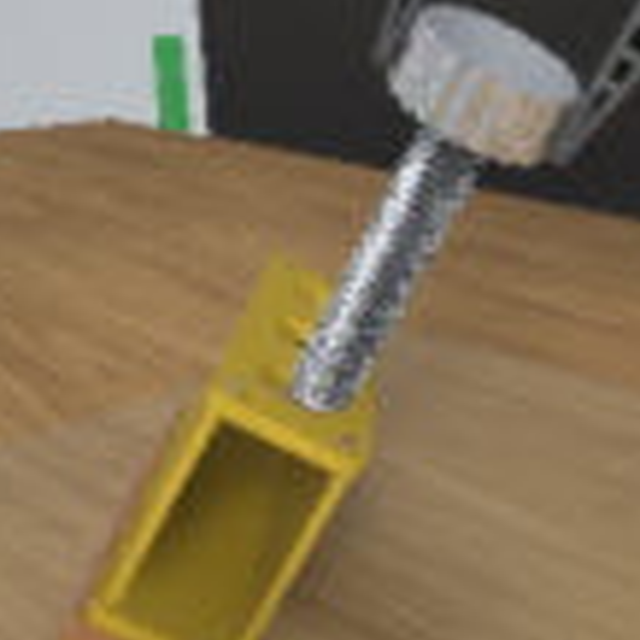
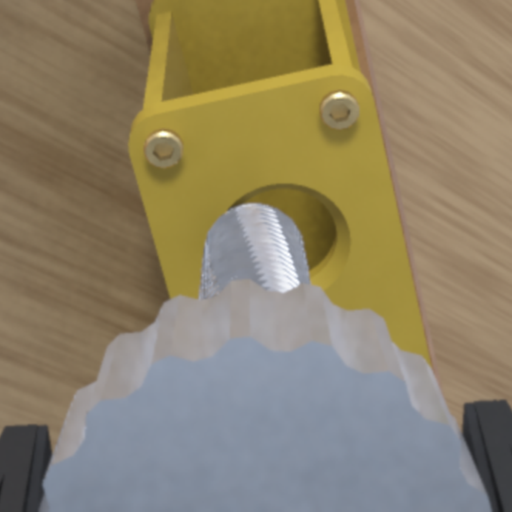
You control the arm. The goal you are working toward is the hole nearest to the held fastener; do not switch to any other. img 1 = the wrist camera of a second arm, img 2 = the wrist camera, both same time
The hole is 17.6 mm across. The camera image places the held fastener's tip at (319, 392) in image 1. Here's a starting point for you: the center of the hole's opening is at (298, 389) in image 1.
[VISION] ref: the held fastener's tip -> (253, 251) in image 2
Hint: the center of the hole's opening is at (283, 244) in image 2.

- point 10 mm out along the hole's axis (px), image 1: (318, 353)
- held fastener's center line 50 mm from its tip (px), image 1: (410, 223)
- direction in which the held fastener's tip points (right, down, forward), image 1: [-0.46, 0.81, 0.36]
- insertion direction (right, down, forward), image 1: [-0.50, 0.86, 0.10]
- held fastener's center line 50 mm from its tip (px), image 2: (257, 366)
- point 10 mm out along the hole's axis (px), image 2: (286, 278)
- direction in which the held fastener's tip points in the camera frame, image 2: [-0.02, -0.04, 1.00]
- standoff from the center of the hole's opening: 2.1 mm
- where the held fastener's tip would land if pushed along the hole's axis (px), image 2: (253, 244)
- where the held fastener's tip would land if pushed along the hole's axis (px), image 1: (315, 399)
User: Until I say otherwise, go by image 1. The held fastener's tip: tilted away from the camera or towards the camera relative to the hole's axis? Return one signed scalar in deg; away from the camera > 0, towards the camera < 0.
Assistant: 15
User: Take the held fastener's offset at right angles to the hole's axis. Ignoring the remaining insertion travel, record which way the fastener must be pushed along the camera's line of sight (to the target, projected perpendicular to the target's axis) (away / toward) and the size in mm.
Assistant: Away, 0.7 mm
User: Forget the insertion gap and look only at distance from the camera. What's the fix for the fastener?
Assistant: Move it away from the camera.
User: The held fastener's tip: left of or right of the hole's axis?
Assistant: right
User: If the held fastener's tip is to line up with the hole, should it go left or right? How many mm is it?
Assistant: left, 4.7 mm
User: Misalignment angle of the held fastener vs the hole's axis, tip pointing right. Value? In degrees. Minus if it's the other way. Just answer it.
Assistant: 1
